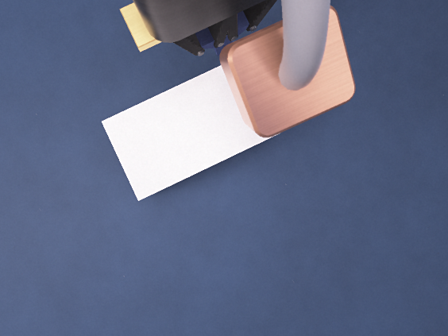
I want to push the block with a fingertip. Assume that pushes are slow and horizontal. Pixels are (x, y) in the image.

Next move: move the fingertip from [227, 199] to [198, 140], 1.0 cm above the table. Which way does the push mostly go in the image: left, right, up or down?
up

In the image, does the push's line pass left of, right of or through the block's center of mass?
Through it

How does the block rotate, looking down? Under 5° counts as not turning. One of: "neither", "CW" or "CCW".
neither
